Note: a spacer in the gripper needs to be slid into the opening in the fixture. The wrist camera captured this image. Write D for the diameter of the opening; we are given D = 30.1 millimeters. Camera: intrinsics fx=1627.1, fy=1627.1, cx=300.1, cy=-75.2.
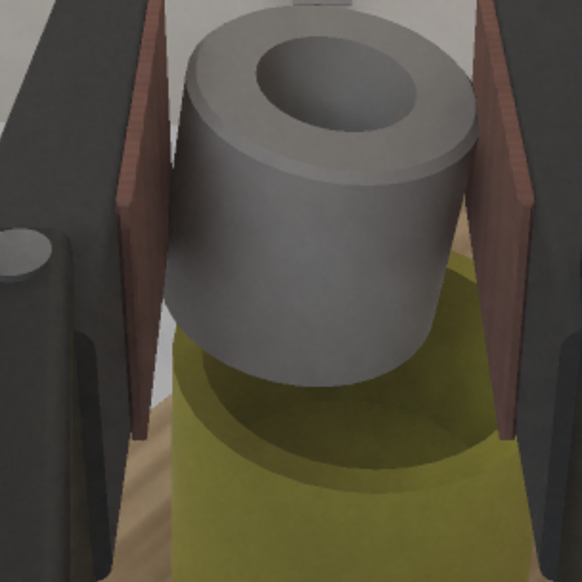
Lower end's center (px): (297, 283)
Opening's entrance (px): (364, 348)
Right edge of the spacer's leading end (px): (435, 304)
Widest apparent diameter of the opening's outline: 326 px
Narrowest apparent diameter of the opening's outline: 219 px
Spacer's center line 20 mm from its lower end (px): (332, 102)
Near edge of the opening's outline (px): (360, 468)
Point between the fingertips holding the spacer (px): (319, 98)
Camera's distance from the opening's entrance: 15.6 cm
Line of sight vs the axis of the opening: 49°
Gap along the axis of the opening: 8.0 mm
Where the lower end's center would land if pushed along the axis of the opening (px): (294, 352)
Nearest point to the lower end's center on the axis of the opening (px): (369, 279)

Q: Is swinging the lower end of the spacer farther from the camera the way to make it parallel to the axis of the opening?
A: No

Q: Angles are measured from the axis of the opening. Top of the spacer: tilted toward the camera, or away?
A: Toward

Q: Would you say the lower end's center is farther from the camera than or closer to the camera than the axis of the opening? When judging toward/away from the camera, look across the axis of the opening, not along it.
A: Closer

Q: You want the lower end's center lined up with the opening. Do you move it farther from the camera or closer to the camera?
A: Farther

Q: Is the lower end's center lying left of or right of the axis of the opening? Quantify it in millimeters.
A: Left, 6.4 mm

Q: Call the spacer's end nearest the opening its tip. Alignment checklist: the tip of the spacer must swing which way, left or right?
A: right

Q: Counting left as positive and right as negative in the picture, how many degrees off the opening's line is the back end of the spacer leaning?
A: -6°
